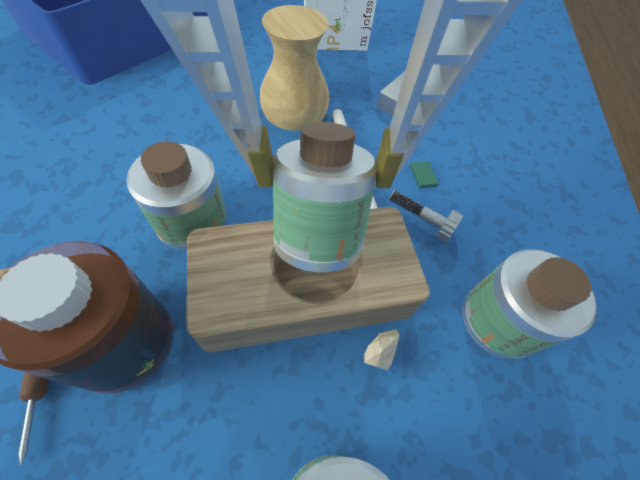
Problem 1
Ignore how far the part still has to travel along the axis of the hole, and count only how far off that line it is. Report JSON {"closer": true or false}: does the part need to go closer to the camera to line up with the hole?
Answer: {"closer": true}
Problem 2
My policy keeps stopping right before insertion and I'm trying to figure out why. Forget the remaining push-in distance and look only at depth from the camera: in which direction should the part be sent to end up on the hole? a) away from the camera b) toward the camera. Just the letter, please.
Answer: b
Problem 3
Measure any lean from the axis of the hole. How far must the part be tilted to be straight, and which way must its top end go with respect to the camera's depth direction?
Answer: 21.9 degrees, top end toward the camera
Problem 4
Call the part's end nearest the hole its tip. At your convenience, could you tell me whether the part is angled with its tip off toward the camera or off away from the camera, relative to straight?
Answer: Toward
